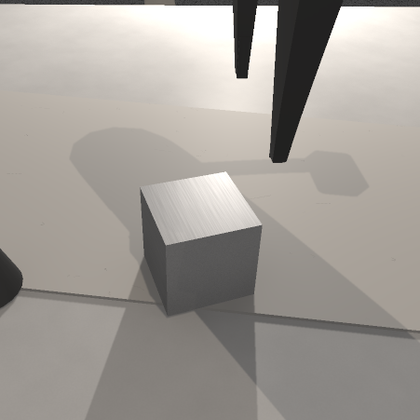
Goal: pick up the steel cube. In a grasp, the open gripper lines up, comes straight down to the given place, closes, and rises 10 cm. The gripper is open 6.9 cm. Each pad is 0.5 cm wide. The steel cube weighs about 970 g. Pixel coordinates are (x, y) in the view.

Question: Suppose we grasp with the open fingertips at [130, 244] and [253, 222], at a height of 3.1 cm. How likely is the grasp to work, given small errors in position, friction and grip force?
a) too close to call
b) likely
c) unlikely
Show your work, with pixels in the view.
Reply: Way in: clear.
The fingers overlap it by 1.9 cm from their tips.
Width at the pads: 4.9 cm
Once gripped, the pads press on it head-on.
Weight: about 970 g
Center of mass: [197, 241], 0.1 cm horizontally from the middle of where it's gripped
The pads can hold that.
Answer: b
